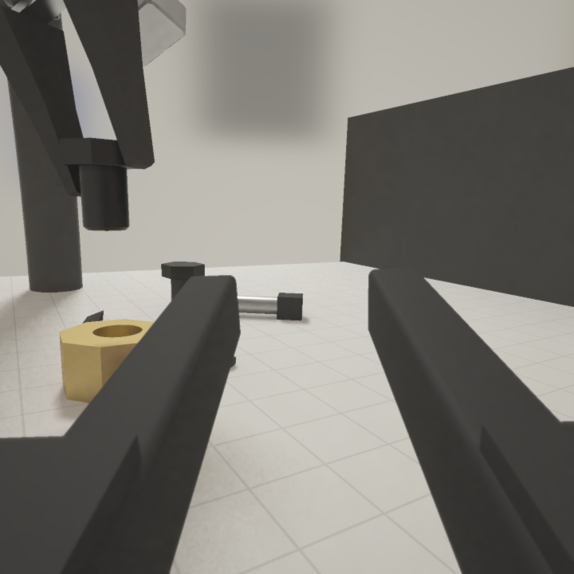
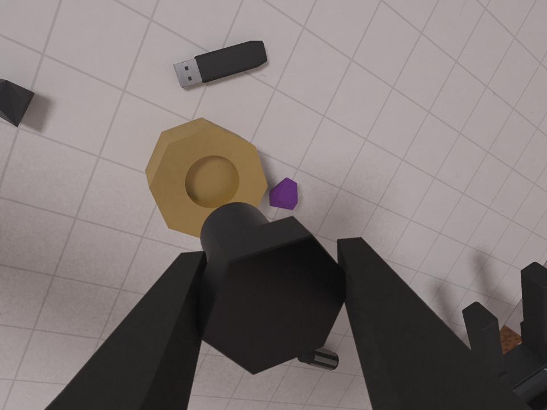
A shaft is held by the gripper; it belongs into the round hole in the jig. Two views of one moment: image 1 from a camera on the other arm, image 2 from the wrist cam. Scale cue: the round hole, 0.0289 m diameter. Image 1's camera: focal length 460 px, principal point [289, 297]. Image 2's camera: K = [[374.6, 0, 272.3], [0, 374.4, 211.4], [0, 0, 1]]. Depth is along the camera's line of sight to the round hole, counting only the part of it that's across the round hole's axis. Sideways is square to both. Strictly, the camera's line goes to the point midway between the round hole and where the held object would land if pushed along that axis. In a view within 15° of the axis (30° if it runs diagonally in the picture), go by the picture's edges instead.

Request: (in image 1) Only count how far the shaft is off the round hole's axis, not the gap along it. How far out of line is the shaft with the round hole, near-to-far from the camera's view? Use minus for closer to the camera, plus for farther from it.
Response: +4.2 mm
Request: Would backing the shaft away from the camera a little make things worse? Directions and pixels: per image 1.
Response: Yes
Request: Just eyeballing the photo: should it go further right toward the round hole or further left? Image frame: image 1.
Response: It should go further right.
